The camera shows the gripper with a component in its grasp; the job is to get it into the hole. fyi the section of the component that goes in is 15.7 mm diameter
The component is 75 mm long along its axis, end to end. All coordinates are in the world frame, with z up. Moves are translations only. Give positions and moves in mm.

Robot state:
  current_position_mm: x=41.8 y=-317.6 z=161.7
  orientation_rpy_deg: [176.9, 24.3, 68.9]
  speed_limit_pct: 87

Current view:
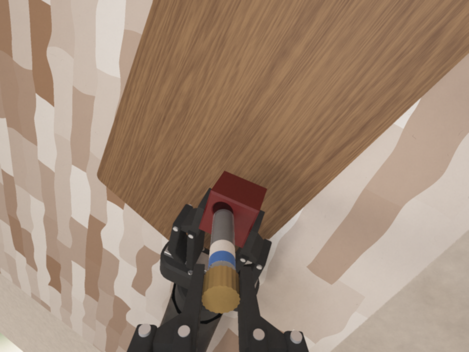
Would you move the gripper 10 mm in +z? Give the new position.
x=41.8 y=-317.6 z=171.7
